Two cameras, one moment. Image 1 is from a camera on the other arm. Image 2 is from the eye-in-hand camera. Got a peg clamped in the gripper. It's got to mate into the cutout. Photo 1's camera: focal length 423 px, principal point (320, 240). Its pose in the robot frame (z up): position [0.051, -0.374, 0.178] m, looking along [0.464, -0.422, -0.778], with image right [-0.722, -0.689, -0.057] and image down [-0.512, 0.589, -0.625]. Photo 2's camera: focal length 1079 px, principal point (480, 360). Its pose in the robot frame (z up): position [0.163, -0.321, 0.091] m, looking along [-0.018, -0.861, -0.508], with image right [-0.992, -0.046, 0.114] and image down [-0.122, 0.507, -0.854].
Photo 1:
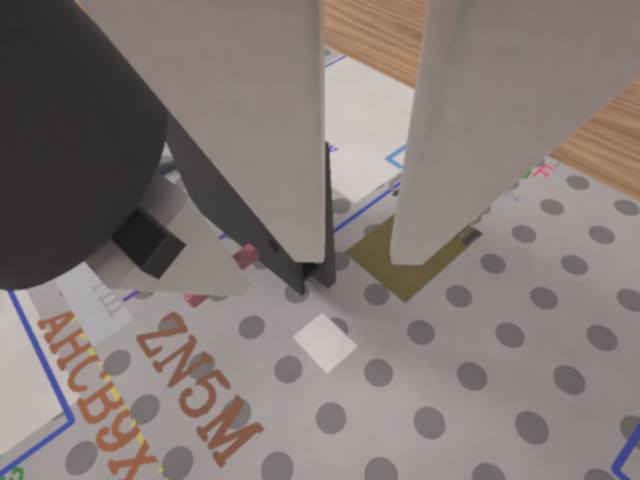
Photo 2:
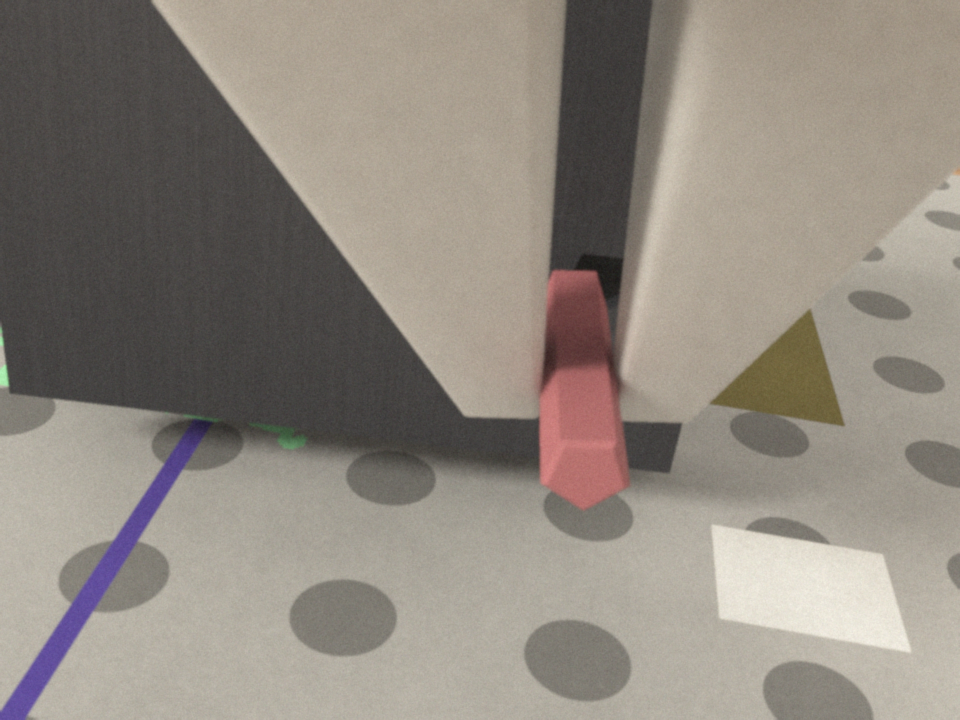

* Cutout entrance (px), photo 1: (274, 246)
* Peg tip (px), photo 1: (254, 250)
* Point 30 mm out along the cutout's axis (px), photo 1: (218, 291)
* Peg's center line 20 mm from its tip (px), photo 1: (216, 279)
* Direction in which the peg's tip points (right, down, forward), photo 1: [0.69, -0.58, 0.44]
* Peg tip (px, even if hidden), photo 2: (573, 295)
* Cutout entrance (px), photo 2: (599, 283)
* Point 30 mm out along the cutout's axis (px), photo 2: (615, 427)
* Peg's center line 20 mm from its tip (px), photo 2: (580, 388)
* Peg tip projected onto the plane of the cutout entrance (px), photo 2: (571, 266)
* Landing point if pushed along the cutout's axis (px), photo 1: (267, 239)
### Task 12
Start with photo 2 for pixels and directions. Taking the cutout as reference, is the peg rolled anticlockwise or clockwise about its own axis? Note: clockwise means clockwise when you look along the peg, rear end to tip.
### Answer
Anticlockwise
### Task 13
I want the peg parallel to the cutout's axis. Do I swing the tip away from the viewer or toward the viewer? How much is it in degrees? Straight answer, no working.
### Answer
1 degree toward
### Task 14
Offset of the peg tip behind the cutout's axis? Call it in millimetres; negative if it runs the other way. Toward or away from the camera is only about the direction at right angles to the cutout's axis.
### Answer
-2.6
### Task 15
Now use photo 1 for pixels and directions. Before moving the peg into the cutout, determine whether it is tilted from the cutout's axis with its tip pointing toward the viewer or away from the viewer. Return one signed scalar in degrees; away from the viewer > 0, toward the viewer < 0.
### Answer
+1
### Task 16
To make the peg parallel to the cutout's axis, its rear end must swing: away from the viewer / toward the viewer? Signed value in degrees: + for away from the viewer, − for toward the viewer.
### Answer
+1
